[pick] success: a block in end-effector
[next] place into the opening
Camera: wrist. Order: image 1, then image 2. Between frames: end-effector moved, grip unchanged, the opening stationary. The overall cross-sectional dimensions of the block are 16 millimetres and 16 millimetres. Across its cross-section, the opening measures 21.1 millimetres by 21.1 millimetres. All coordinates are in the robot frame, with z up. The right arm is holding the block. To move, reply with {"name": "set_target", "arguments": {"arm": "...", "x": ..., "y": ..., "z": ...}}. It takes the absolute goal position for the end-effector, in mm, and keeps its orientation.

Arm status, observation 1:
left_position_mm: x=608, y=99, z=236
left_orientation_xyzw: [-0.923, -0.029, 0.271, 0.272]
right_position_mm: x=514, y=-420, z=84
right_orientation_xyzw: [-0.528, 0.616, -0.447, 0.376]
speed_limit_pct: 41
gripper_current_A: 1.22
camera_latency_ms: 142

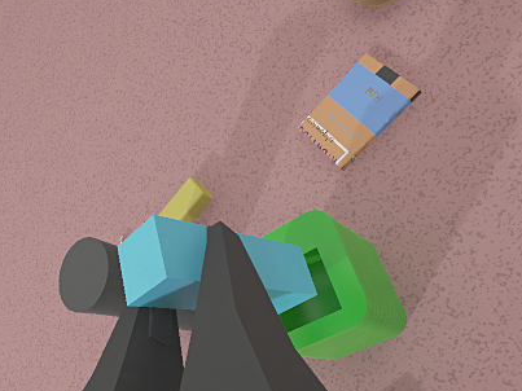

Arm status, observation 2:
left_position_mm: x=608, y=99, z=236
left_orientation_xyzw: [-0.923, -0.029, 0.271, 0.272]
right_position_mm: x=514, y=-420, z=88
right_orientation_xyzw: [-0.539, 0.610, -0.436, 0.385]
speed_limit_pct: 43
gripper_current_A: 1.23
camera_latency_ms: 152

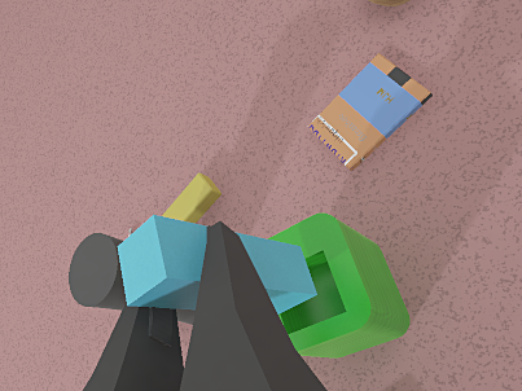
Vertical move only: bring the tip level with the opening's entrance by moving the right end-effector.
{"name": "set_target", "arguments": {"arm": "right", "x": 514, "y": -420, "z": 78}}
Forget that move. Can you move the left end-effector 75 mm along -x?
{"name": "set_target", "arguments": {"arm": "left", "x": 533, "y": 99, "z": 236}}
